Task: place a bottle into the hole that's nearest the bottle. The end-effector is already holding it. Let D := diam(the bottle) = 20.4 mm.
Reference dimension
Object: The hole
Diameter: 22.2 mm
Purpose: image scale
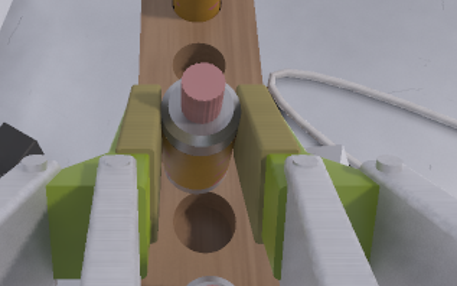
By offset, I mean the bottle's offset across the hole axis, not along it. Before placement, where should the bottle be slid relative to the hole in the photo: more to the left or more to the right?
It should be slid more to the right.

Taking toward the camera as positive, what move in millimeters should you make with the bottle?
9.4 mm

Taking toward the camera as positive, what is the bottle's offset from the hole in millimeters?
-9.4 mm

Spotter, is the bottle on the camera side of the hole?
No

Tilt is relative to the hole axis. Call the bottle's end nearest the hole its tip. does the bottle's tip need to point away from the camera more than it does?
no

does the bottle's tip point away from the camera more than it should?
yes
